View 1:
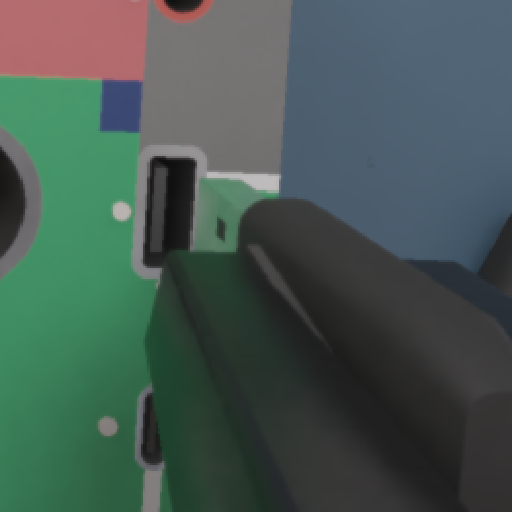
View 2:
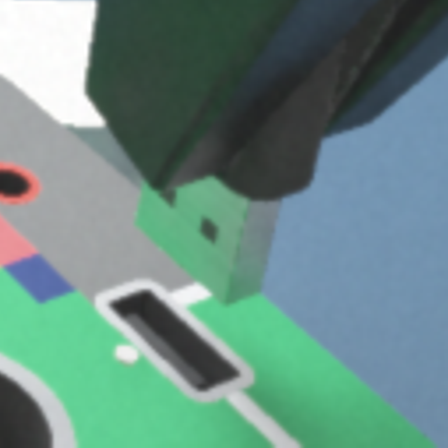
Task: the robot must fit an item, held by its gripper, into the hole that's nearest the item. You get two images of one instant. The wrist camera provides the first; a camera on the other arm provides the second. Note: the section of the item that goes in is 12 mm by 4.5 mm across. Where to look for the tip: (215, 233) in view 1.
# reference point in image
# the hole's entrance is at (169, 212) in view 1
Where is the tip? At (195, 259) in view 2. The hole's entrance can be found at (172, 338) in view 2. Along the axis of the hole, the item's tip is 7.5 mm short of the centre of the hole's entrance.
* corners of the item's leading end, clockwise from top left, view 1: (197, 176), (241, 178), (232, 290), (189, 288)
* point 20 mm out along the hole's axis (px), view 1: (260, 288)
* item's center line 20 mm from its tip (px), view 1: (324, 324)
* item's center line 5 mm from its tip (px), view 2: (206, 211)
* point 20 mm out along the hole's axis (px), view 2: (209, 144)
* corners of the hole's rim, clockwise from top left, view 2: (104, 303), (147, 287), (244, 375), (199, 394)
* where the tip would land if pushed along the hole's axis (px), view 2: (182, 330)
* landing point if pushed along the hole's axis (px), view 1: (183, 208)

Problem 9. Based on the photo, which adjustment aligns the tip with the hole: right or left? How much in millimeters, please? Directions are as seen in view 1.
1.6 mm left

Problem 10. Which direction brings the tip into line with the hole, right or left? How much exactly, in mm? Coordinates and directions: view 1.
1.6 mm left

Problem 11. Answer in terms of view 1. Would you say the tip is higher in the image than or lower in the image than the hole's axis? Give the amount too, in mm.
0.4 mm higher

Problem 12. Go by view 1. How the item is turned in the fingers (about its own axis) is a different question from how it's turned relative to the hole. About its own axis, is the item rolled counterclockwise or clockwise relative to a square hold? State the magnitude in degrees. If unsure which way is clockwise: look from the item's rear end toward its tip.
0°

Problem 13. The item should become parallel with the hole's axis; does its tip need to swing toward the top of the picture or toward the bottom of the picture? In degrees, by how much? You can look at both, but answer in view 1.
1° down

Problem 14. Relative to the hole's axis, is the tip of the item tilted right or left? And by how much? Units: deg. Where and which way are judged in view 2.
1° left

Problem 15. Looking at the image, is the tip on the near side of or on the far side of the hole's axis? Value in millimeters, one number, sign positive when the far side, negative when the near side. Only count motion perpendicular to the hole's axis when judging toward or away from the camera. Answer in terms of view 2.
+1.5
